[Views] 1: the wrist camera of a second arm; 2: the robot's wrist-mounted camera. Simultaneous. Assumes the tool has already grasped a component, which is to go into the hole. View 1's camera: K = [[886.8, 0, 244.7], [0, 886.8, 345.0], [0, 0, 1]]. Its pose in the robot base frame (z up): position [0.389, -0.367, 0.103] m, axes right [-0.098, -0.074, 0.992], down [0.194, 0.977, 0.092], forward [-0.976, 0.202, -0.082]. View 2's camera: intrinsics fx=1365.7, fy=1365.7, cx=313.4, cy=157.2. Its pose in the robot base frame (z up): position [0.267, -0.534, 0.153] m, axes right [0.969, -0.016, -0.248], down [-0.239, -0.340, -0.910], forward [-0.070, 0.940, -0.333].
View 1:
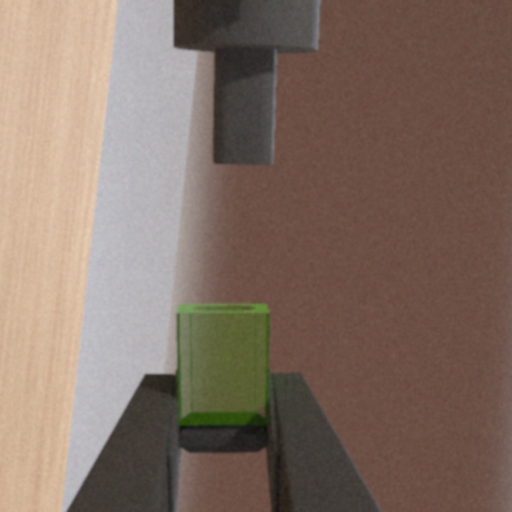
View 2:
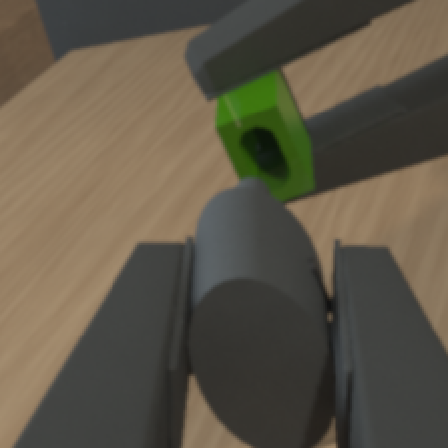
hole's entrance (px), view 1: (222, 308)
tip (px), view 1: (242, 164)
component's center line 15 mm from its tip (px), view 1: (245, 66)
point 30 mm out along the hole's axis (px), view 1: (221, 121)
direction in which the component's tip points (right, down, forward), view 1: [-0.02, 0.97, 0.22]
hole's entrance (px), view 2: (264, 159)
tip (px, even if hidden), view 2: (257, 208)
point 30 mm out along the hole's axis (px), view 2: (265, 254)
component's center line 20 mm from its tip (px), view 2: (260, 278)
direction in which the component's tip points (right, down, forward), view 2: [-0.05, -0.38, 0.92]
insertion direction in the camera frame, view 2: [-0.03, -0.41, 0.91]
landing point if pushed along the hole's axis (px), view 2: (258, 139)
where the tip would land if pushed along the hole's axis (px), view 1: (243, 308)

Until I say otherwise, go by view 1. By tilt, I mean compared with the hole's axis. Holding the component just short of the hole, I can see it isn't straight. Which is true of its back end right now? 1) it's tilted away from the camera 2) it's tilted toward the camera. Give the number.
2

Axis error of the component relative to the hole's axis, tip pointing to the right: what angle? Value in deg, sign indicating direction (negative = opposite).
-1

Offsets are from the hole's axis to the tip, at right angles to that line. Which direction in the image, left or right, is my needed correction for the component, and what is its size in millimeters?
Left, 3.3 mm

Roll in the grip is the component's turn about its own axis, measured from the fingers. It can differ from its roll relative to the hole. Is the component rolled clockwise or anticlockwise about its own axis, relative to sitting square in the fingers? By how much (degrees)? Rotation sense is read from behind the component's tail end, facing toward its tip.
22 degrees anticlockwise

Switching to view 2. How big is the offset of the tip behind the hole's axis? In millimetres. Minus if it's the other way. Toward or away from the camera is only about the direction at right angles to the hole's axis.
-3.2

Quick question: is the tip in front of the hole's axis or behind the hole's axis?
in front

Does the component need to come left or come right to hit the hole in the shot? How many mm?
Right, 1.0 mm

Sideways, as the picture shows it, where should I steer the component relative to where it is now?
Further right
